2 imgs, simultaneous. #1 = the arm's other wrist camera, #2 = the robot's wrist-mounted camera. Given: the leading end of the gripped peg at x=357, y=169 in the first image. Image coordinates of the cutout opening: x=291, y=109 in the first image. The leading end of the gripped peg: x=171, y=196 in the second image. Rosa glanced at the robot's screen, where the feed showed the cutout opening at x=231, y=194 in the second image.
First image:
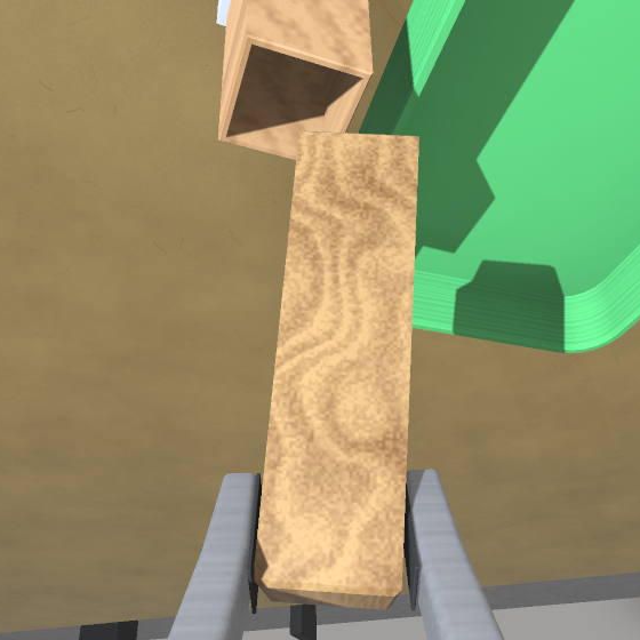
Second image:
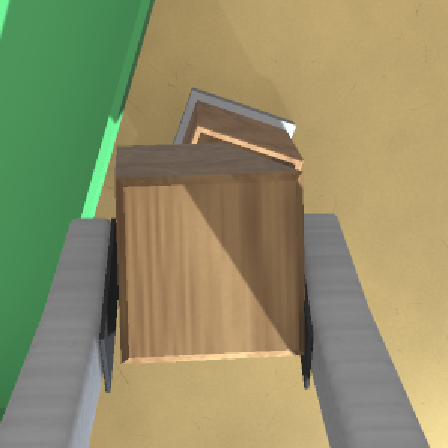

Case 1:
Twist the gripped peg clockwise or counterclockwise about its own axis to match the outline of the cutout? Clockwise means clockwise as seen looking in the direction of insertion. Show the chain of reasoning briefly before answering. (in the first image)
Across its tip, its midline runs from x=307, y=167 to x=408, y=172
Matched to the cutout, that would run from x=309, y=155 to x=404, y=183
So it's rolled about 20° counterclockwise
Answer: Clockwise
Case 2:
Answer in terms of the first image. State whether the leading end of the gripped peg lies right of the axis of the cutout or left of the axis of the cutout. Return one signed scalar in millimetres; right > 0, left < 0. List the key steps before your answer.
Tip at x=357, y=169, cutout at x=291, y=109
Gap along the axis ≈ 17.0 mm
Pushed straight in, it lands at x=355, y=120
Its miss has a component of 63.5 px right
Scale that way ≈ 4.0 px/mm
Offset = 63.5 / 4.0 = 15.9 mm
Answer: 15.9
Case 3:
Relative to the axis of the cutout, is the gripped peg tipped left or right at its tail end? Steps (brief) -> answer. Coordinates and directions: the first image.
Tip at x=357, y=169
50 mm back along its center line: x=344, y=357
If it were straight, that would be at x=366, y=342
The difference has a component of 20.8 px left
At about 4.64 px/mm, that's 20.8 / 4.64 = 4.5 mm
Its tail end leans asin(4.5 / 50) = 5° that way, so its tip points right
Answer: Left
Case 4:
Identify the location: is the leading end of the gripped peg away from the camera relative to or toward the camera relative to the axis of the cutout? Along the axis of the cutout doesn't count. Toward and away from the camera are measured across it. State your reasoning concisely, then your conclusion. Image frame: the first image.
The first image: tip at x=357, y=169, cutout at x=291, y=109
The second image: tip at x=171, y=196, cutout at x=231, y=194
Let g be the gap along the axis, d the offset away from the first image's camera, and s the offset to the right in the first image
s ≈ 15.9 mm
In the first image it looks 13.0 mm out along the axis: 0.63 g + 0.77 d - 0.05 s = 13.0
In the second image it looks -1.7 mm out along the axis: 0.24 g - 0.96 d - 0.13 s = -1.7
Solving: g = 17.1 mm, d = 3.9 mm
Answer: Away
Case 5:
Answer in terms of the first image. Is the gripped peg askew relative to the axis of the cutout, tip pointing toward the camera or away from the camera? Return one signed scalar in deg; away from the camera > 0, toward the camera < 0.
-8
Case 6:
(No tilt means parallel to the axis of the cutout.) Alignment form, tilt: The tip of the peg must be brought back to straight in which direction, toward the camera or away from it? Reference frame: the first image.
The tip must be brought back 8° away from the camera.
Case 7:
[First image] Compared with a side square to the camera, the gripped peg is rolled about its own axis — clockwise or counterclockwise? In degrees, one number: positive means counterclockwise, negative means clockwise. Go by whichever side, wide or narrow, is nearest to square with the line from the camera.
1
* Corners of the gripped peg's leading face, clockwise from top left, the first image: x=305, y=131, x=413, y=135, x=404, y=204, x=309, y=199
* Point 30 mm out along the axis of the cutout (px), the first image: x=291, y=199
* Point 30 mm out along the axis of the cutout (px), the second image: x=236, y=223
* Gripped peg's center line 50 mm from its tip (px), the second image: x=185, y=222
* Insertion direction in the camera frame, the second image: [0.01, -0.21, 0.98]
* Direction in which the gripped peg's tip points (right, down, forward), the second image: [-0.08, -0.08, 0.99]
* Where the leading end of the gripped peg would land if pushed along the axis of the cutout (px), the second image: x=173, y=182
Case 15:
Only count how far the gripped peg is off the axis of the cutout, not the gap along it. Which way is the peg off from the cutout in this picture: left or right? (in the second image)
left
